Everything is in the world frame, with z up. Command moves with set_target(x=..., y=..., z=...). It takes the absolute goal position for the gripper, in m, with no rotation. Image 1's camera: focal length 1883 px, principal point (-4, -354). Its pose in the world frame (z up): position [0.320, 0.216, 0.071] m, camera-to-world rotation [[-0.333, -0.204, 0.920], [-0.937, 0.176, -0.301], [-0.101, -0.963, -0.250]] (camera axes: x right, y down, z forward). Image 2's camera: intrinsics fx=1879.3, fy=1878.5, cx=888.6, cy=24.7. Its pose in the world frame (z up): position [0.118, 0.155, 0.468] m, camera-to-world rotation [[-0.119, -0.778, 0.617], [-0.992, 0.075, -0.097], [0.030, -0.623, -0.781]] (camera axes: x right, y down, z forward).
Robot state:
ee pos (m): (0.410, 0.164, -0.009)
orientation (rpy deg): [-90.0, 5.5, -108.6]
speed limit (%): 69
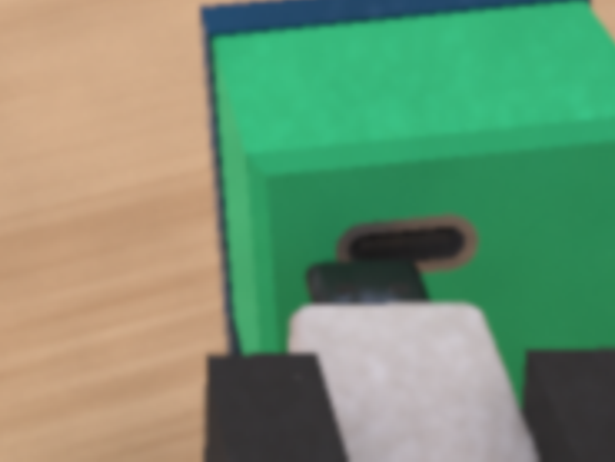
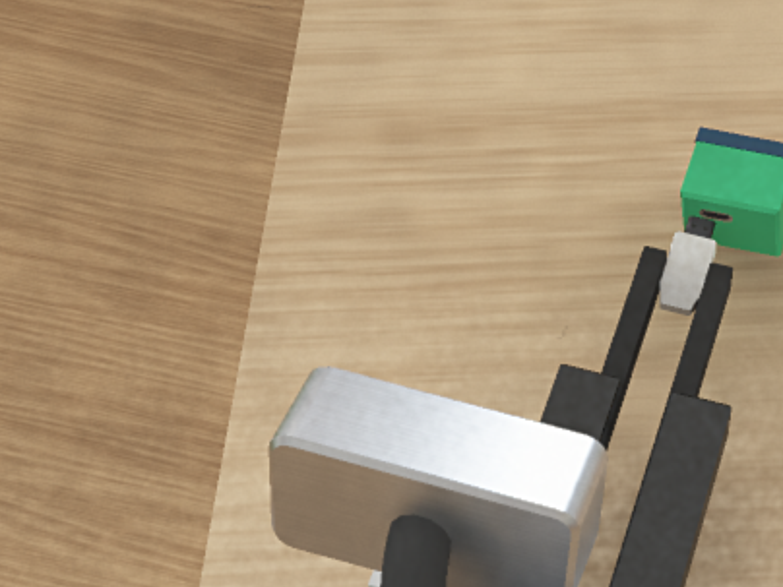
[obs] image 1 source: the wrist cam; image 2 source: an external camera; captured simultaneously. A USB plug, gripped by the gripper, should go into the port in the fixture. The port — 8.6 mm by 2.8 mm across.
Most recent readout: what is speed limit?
69%

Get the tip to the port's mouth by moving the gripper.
set_target(x=0.411, y=0.160, z=-0.008)
